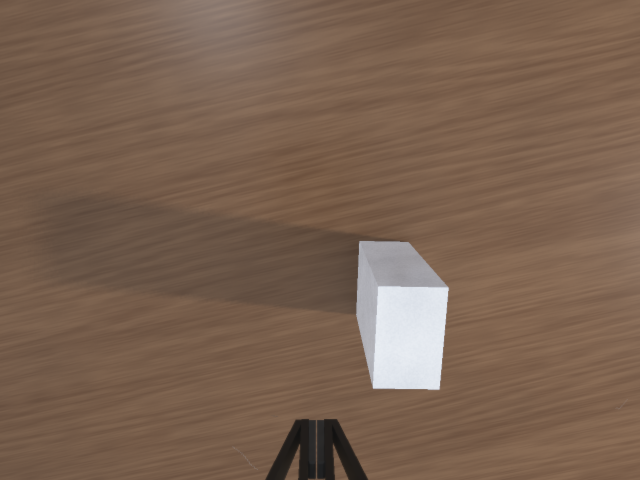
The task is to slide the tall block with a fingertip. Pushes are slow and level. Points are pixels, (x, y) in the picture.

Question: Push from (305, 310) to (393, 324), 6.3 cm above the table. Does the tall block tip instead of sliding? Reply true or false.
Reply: true
